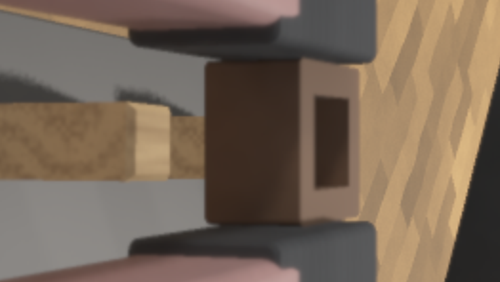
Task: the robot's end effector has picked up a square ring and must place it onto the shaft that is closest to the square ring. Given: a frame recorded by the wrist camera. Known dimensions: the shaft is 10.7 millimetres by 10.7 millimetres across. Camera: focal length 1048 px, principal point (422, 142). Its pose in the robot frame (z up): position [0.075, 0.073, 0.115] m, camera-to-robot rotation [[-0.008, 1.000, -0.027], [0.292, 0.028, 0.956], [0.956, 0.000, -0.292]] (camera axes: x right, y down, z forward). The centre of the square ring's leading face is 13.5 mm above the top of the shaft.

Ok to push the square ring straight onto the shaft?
Yes. It's lined up and straight, so guide it straight on.

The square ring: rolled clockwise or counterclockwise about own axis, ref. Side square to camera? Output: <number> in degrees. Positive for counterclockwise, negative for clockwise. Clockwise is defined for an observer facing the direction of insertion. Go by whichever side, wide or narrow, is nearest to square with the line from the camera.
0.0

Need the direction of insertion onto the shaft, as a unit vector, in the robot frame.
[0.00, 0.00, -1.00]

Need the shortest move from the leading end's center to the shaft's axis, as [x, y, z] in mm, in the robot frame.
[0.0, 0.1, 0.0]

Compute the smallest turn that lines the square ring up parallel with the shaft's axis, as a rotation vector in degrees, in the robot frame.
[0, 0, 0]

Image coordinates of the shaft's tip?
(153, 142)

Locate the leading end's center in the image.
(240, 142)

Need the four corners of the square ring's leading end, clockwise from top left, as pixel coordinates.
(203, 60), (273, 71), (273, 214), (203, 225)

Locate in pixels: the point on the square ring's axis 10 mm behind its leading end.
(309, 142)

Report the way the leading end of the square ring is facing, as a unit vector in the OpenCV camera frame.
[-0.96, 0.00, 0.29]

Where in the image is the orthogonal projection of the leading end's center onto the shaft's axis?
(241, 142)

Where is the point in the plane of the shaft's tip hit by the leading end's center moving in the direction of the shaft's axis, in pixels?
(153, 142)

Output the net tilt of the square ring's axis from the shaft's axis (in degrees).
0.0°
